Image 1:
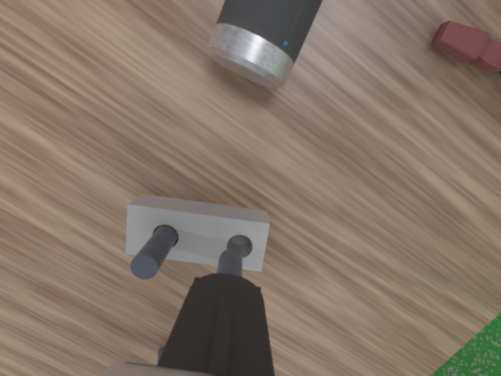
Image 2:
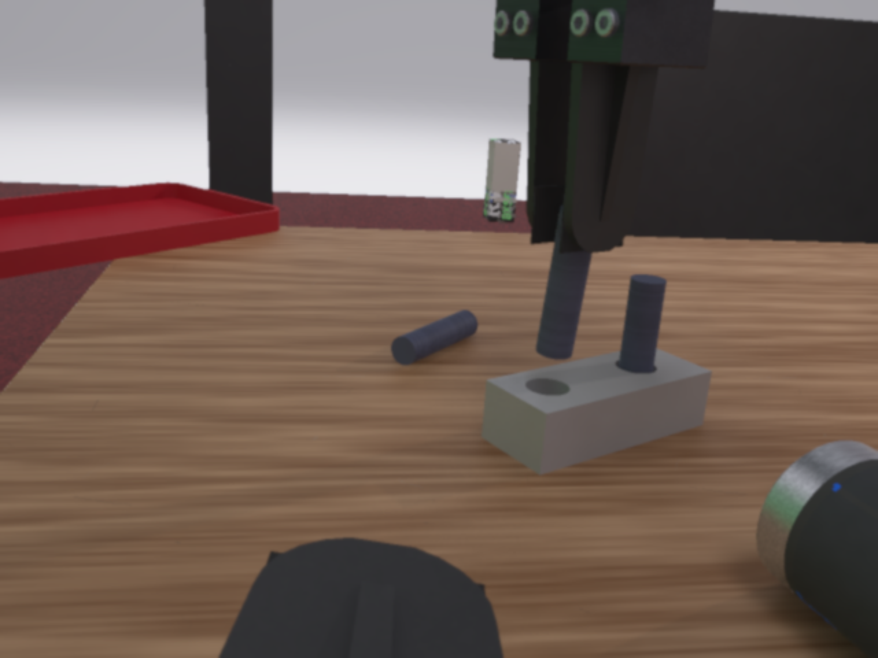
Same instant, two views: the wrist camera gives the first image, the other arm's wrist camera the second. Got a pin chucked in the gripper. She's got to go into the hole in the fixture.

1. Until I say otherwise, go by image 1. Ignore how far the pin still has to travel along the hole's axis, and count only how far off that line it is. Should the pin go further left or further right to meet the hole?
right
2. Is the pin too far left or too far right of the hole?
left
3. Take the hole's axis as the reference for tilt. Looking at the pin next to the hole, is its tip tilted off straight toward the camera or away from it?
Its tip is tilted off away from the camera.
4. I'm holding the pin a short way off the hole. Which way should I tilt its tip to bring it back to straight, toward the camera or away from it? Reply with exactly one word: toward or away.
toward
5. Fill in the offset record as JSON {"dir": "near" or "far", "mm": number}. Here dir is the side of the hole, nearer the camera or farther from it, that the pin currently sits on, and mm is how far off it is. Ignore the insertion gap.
{"dir": "far", "mm": 2.4}
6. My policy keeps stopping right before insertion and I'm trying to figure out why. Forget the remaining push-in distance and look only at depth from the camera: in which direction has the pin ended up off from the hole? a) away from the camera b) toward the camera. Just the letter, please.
a
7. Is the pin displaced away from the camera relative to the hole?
Yes
